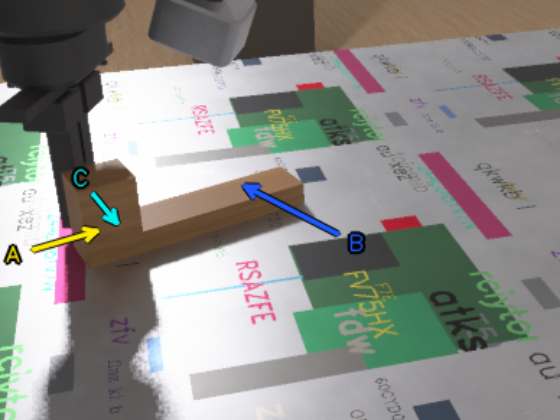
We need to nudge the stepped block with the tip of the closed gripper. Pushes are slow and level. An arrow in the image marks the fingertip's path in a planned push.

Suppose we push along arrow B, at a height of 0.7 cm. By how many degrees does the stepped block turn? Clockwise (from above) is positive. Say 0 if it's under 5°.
-25
